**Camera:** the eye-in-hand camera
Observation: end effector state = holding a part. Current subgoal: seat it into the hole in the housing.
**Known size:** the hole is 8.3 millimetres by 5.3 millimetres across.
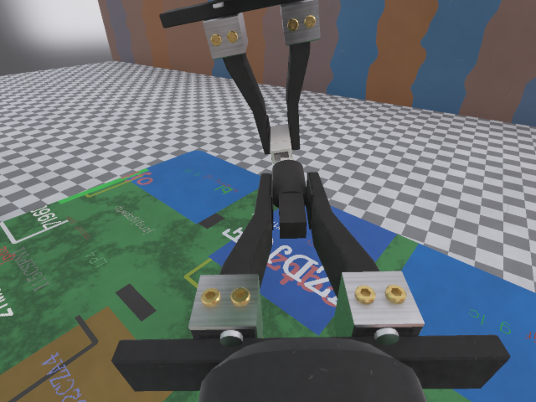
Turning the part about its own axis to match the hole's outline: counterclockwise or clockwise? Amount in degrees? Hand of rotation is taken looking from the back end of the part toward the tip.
7° counterclockwise

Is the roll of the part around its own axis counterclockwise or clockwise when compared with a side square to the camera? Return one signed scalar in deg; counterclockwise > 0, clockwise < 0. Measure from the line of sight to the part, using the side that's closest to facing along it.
-4

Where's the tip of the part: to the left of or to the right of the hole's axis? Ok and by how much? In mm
2.9 mm right

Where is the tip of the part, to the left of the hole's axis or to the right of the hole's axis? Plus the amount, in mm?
2.9 mm right
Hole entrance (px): [281, 156]
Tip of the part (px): [287, 160]
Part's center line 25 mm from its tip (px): [289, 186]
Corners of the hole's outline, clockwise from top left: [273, 153], [288, 151], [289, 159], [275, 161]
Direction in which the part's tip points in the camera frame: [0.01, -0.61, 0.79]
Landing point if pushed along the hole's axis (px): [286, 154]
